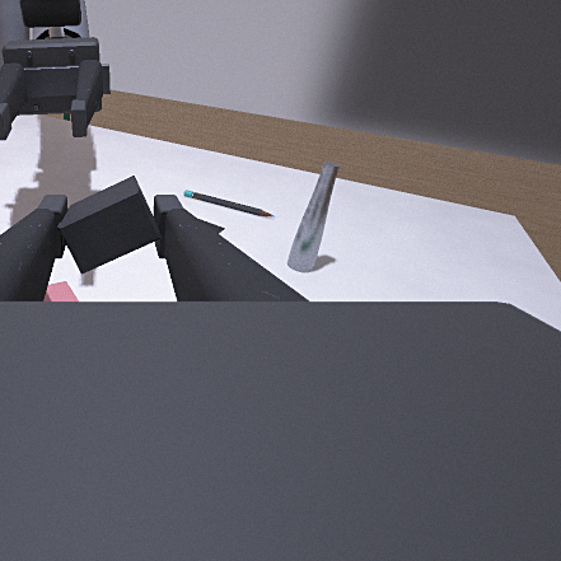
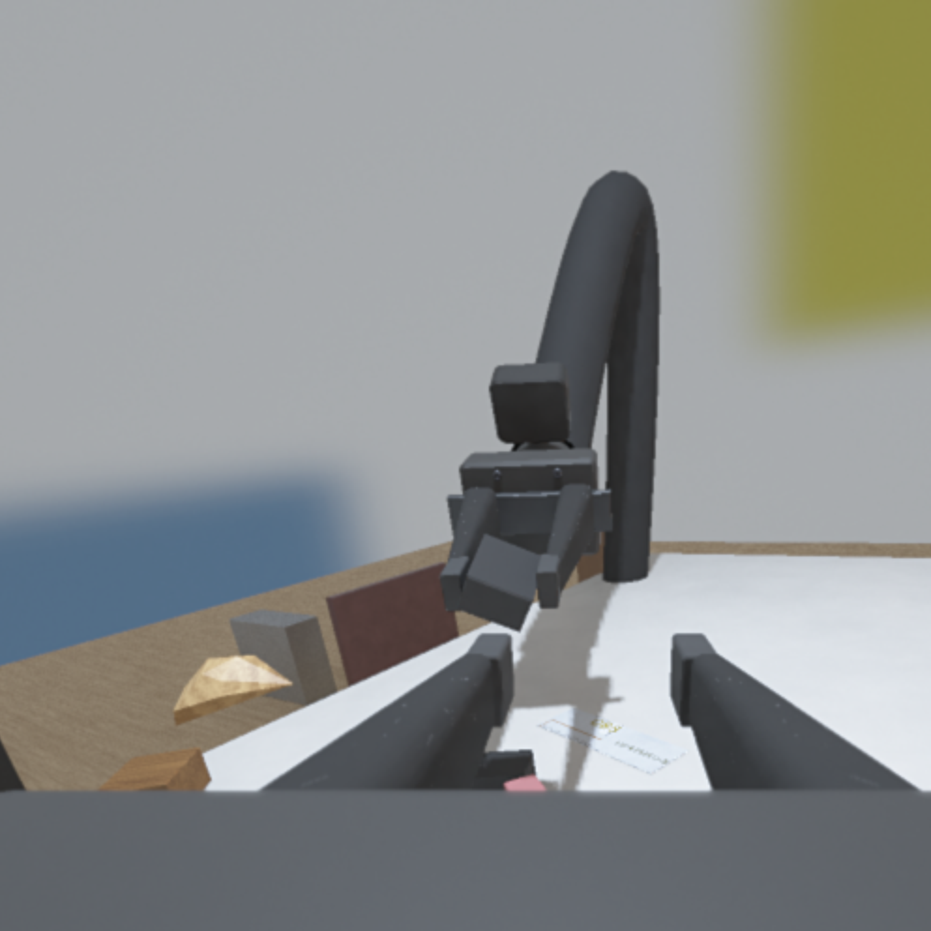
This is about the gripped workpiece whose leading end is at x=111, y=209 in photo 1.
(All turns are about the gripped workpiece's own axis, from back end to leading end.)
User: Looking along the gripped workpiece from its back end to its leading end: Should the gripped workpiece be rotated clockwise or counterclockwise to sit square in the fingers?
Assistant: Clockwise

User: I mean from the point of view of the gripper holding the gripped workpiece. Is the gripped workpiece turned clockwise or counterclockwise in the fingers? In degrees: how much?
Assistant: Counterclockwise, 25 deg

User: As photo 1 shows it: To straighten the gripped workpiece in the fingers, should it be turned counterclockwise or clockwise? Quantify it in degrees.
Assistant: Clockwise, 25 deg
